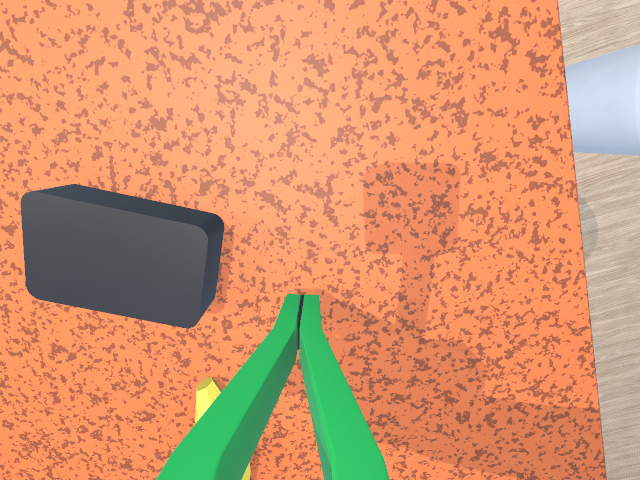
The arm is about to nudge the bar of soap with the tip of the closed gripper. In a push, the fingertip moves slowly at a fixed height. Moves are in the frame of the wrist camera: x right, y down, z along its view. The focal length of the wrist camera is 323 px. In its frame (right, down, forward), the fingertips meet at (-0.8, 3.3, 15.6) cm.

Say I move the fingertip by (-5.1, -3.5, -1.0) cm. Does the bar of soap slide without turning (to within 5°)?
No

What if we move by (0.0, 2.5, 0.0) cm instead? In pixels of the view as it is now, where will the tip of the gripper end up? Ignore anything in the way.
(302, 360)
